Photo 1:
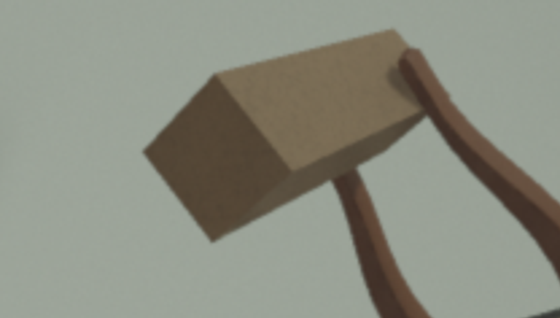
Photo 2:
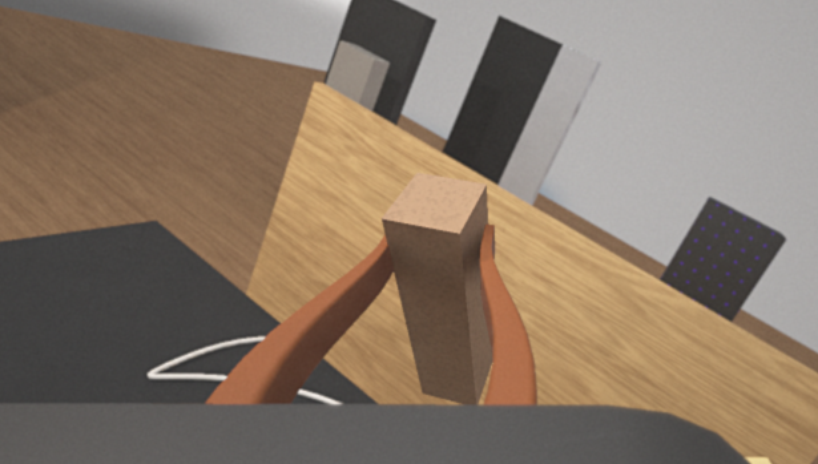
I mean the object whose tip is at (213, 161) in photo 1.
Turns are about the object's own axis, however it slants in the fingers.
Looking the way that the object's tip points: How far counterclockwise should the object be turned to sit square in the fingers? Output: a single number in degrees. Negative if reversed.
14
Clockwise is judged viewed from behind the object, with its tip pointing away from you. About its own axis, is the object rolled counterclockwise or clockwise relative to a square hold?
clockwise
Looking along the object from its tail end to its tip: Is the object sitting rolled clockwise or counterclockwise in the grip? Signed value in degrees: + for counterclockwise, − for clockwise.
-14
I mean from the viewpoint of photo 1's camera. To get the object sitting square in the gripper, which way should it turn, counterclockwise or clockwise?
clockwise
